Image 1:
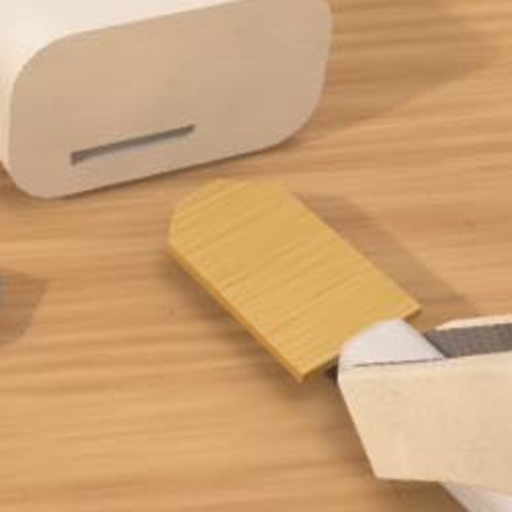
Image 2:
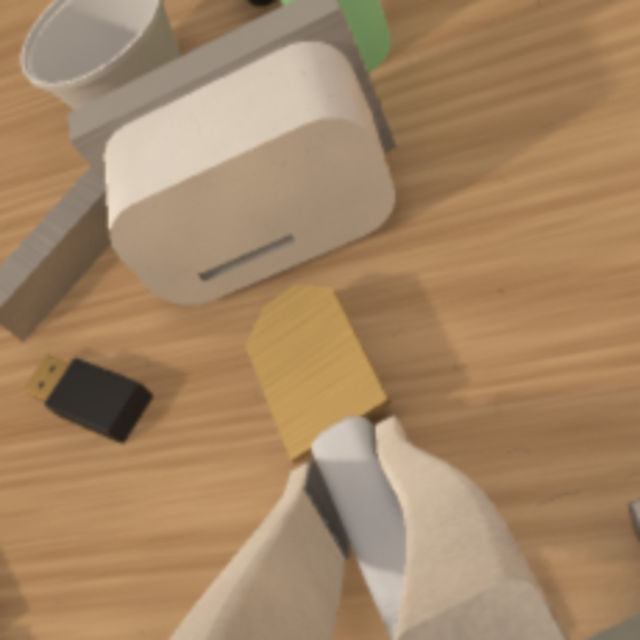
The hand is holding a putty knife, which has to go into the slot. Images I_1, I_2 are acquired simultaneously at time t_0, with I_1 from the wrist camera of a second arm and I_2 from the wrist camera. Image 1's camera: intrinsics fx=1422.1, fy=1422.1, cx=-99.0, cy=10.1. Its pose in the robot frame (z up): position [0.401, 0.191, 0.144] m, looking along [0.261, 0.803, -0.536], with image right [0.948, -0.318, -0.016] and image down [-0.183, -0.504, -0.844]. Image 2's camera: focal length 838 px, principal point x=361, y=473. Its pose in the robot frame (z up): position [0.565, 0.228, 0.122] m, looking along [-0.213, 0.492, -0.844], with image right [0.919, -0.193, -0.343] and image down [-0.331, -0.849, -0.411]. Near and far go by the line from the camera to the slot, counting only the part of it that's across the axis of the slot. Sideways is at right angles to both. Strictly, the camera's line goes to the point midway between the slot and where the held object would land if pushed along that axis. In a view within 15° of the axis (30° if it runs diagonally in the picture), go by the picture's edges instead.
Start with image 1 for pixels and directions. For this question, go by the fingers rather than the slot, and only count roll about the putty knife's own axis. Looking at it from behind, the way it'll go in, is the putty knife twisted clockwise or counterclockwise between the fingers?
counterclockwise

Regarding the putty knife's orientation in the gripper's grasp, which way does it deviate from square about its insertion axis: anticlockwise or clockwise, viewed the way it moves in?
Anticlockwise

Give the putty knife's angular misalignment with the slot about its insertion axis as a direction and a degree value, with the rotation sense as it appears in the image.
anticlockwise 6 deg

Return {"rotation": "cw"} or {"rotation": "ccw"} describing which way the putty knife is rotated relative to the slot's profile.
{"rotation": "ccw"}

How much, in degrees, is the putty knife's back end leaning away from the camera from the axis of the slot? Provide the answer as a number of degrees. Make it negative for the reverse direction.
7

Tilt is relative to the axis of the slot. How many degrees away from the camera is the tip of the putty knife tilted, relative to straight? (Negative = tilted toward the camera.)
-7°

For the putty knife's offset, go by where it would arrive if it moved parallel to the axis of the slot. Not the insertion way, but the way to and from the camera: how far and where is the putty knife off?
5 mm too far from the camera

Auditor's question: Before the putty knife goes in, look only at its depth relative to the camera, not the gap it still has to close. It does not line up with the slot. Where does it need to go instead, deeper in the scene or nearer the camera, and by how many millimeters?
Nearer the camera, 5 mm

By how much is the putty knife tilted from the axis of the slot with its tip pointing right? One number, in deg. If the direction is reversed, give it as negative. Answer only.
-7

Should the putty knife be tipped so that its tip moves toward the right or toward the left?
Its tip should move toward the right.
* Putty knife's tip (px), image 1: x=196, y=191
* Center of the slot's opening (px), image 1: x=133, y=144
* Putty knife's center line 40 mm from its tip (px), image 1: x=346, y=329
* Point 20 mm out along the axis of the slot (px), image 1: x=182, y=208
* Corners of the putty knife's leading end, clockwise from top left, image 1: x=176, y=199, x=217, y=179, x=217, y=183, x=176, y=204
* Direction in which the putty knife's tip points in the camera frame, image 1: [-0.47, -0.49, 0.73]
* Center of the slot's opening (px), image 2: x=246, y=258
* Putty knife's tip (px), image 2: x=280, y=296
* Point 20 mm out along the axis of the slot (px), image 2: x=257, y=318
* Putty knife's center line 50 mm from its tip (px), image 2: x=350, y=453
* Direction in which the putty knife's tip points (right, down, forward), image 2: [-0.35, -0.79, 0.50]
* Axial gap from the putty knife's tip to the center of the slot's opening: 14 mm
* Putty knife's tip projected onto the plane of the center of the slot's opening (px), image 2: x=272, y=254
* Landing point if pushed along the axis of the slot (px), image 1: x=161, y=147
